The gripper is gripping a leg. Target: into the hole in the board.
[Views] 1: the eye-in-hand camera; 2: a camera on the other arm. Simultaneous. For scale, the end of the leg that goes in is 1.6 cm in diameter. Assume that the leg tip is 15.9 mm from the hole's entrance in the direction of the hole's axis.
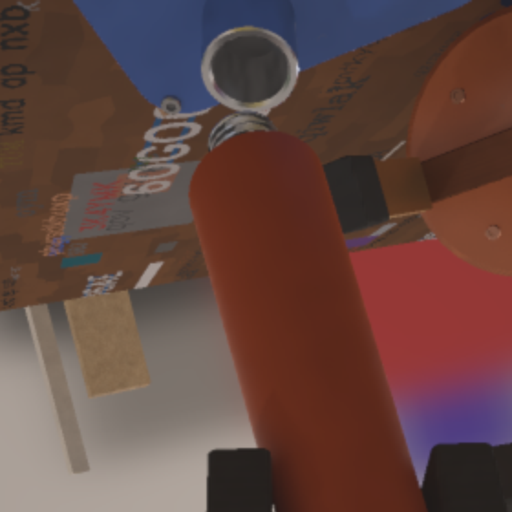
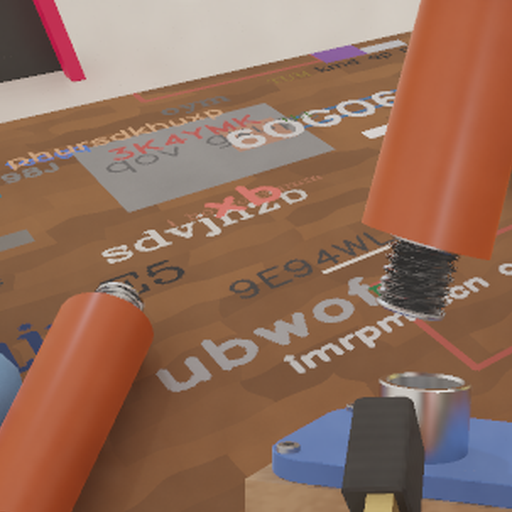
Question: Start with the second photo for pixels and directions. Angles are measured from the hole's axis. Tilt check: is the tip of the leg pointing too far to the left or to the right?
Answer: left

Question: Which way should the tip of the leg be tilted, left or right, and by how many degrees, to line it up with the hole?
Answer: Right, 11.2 degrees

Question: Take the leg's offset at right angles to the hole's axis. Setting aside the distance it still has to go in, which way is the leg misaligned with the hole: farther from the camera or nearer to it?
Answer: Nearer

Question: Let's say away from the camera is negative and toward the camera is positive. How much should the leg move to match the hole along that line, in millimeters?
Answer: -2.1 mm

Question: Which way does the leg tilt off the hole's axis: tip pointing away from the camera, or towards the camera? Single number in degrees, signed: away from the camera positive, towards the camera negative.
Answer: 2.6

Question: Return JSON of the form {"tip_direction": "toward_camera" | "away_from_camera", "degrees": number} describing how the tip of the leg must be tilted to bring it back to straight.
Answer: {"tip_direction": "toward_camera", "degrees": 2.6}
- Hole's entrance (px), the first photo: (250, 73)
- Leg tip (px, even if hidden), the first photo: (243, 141)
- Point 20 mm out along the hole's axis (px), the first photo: (251, 139)
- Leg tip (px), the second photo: (409, 311)
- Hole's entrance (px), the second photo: (426, 380)
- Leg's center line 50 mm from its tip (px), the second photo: (468, 78)
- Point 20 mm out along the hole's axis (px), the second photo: (430, 293)
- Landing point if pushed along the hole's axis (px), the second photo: (406, 381)
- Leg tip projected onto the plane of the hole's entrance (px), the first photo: (242, 90)
